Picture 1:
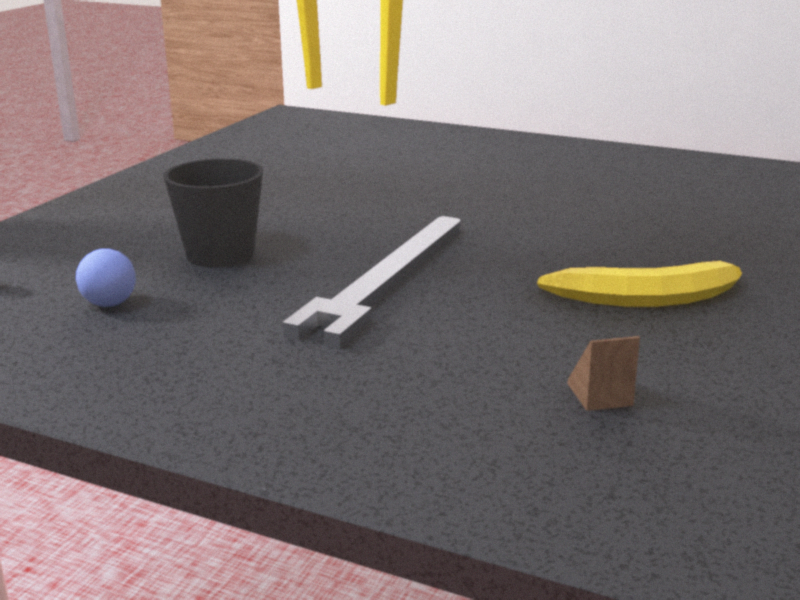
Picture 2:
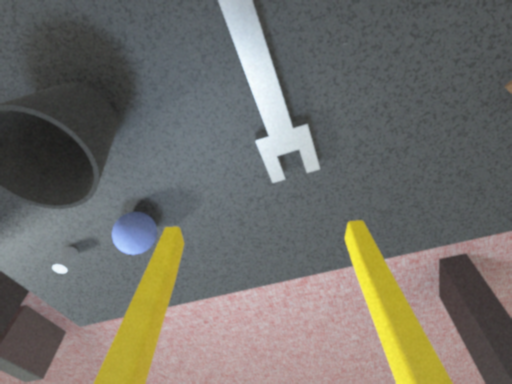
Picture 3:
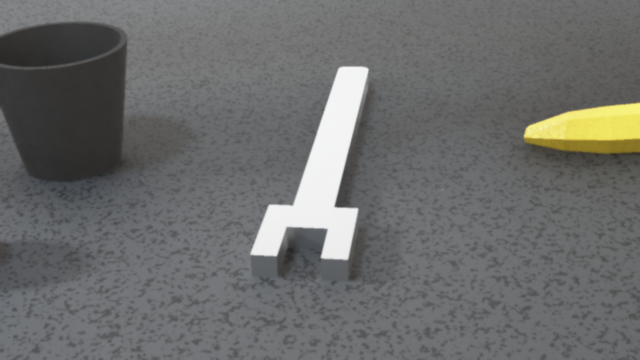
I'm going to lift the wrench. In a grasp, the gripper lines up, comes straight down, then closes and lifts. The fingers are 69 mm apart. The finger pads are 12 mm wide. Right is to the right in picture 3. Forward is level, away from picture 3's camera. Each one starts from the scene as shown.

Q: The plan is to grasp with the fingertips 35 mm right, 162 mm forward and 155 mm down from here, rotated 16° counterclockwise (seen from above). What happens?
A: It swings in the fingers, since they grip too far from its center of mass.

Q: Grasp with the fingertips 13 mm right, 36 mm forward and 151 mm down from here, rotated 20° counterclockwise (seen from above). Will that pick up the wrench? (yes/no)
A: yes

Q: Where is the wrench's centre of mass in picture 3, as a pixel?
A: (329, 160)

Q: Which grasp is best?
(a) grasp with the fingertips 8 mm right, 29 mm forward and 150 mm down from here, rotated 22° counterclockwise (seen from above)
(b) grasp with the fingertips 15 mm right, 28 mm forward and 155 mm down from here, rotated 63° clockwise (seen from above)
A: (a)

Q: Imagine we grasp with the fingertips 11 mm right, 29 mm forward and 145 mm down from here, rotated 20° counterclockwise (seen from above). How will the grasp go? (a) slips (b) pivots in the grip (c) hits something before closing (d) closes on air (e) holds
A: d

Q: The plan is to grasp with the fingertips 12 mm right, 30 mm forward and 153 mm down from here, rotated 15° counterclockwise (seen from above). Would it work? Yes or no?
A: Yes
